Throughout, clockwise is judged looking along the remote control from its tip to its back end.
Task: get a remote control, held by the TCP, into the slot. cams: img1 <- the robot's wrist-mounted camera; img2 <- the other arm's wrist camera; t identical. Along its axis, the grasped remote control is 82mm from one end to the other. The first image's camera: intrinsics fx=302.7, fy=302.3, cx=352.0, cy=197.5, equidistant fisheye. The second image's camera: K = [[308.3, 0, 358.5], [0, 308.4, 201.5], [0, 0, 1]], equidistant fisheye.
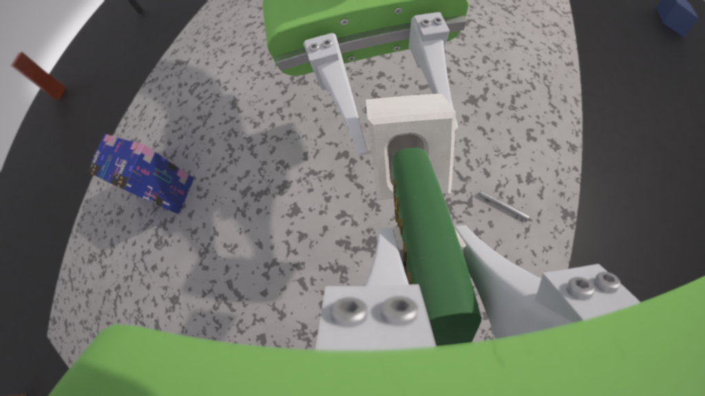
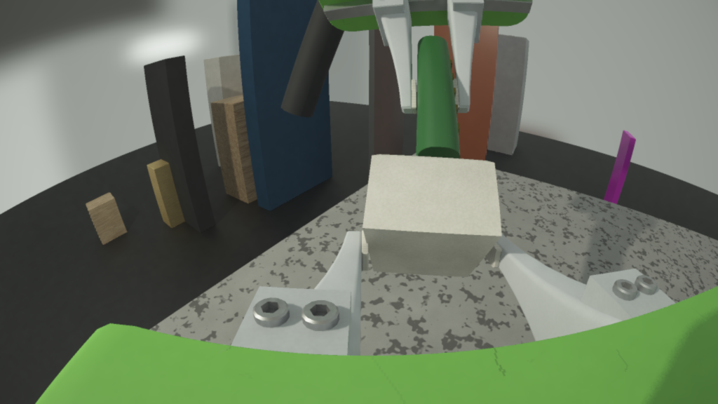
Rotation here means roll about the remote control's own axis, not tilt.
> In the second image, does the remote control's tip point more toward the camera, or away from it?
toward
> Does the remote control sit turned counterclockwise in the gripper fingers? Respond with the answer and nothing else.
no
